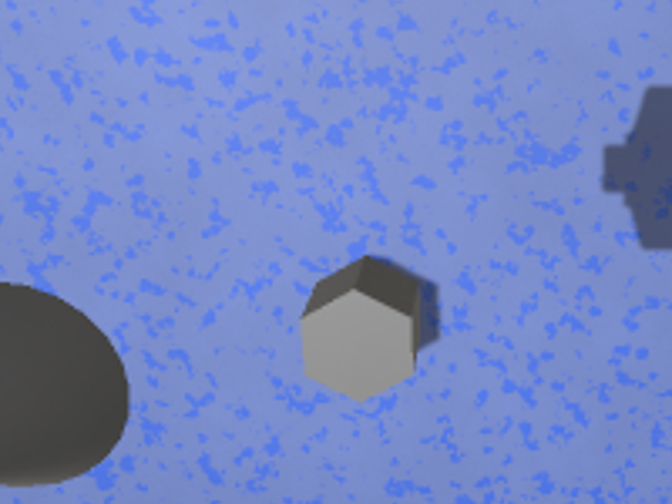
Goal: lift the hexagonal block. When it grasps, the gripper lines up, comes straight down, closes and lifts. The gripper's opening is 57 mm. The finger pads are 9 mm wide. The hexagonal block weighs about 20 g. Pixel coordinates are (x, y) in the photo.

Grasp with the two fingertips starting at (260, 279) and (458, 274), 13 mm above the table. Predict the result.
It slips out as the fingers close.
